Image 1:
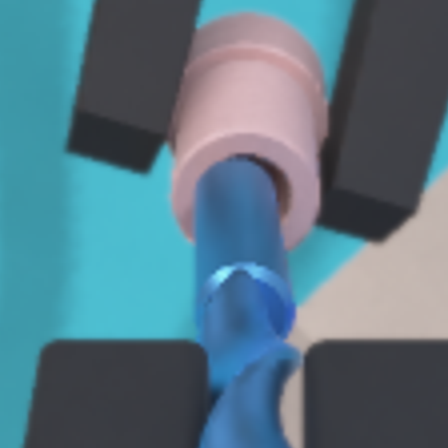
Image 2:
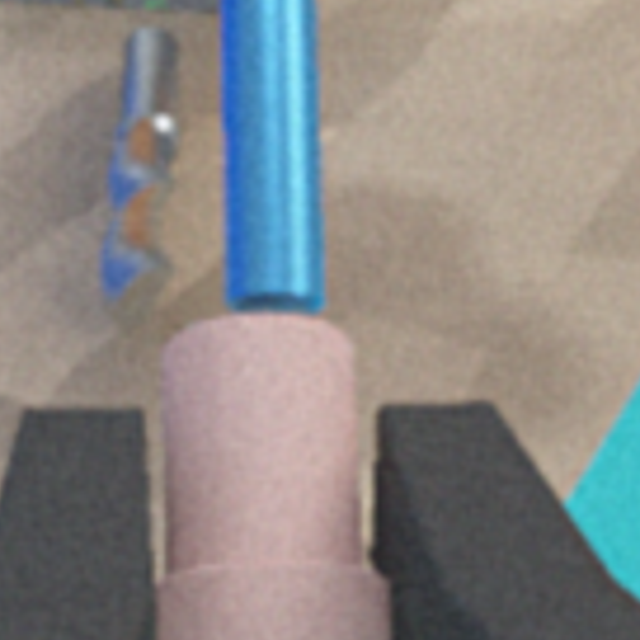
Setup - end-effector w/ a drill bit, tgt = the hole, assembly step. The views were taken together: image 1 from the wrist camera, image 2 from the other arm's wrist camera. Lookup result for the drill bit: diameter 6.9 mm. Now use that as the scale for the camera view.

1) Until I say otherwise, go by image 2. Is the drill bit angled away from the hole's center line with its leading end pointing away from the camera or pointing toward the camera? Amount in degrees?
away, 8°
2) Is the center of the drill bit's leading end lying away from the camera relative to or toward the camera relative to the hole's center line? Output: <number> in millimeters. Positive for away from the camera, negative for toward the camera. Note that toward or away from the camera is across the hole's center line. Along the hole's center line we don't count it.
-1
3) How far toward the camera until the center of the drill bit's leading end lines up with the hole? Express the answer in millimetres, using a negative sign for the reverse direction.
-1
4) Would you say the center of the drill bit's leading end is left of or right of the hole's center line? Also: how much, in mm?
right, 1 mm
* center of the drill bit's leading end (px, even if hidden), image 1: (234, 196)
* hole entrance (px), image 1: (245, 199)
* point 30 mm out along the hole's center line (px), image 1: (244, 381)
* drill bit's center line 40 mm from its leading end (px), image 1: (251, 382)
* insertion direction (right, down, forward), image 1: [0.00, -0.47, 0.88]
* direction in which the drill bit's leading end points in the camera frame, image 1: [-0.04, -0.34, 0.94]
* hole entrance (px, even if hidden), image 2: (257, 347)
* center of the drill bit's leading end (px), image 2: (275, 314)
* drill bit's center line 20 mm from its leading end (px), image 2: (269, 40)
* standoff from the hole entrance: 2 mm
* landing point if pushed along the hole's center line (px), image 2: (276, 342)
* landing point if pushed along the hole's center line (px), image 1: (234, 186)
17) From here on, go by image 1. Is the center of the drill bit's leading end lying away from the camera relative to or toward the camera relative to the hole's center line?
toward
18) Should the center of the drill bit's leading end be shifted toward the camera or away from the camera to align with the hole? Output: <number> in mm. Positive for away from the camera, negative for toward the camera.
1
